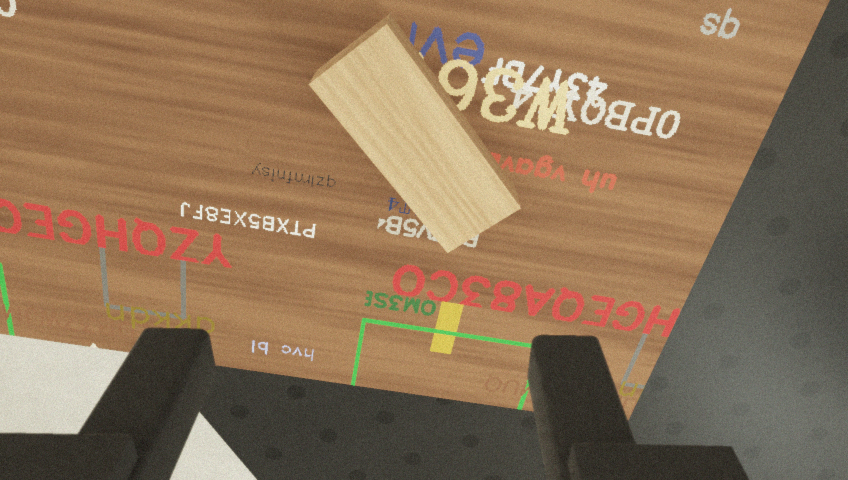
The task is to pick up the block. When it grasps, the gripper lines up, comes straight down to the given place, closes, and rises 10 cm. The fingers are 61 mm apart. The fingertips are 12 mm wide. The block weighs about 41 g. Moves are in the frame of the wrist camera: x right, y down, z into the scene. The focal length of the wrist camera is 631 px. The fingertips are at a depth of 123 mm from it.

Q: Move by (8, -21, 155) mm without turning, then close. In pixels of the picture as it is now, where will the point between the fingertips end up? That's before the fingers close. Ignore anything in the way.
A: (418, 242)

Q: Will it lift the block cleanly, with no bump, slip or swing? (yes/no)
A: no
